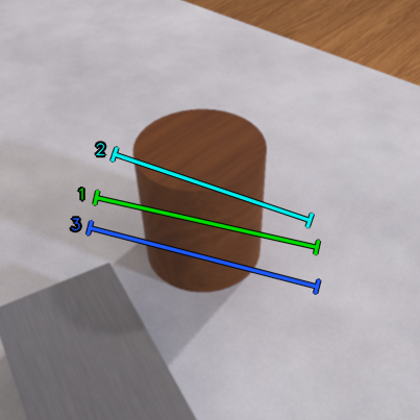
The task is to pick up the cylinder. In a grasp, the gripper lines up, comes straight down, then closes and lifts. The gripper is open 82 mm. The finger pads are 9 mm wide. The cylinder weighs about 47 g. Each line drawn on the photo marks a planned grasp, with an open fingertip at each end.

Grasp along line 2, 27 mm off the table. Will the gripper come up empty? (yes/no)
no
